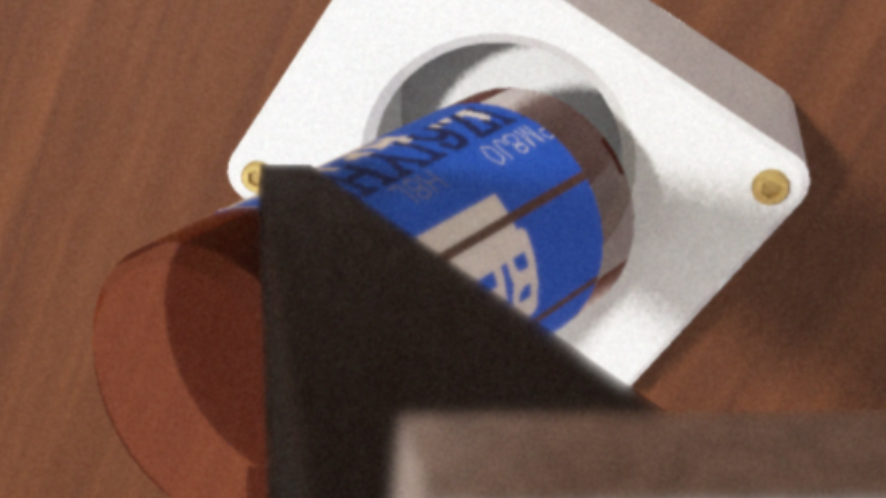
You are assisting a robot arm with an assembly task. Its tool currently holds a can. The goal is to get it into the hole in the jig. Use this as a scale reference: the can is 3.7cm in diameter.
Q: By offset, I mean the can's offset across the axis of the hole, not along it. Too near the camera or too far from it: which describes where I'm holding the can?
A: Too far from it.
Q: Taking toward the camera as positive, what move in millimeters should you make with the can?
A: 1.2 mm
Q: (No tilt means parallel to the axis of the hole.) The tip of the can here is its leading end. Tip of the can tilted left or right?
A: Right
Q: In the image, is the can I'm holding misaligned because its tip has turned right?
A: Yes
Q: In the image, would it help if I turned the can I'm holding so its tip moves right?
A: No
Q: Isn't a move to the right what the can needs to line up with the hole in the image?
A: No
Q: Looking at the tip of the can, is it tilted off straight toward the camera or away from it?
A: Toward
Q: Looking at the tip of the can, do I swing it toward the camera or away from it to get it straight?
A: Away
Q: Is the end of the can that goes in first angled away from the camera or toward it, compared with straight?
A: toward
